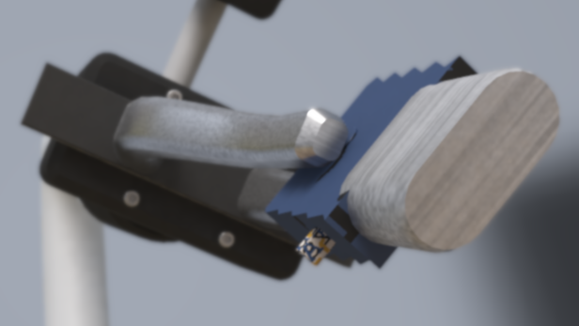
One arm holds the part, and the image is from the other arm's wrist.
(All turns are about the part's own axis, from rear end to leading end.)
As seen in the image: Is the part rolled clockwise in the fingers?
Yes
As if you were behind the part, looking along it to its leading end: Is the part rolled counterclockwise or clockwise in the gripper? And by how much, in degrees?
17° counterclockwise
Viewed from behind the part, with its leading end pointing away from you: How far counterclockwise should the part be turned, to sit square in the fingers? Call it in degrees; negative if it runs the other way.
-17
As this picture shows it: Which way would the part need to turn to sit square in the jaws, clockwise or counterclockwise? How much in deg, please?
17° counterclockwise
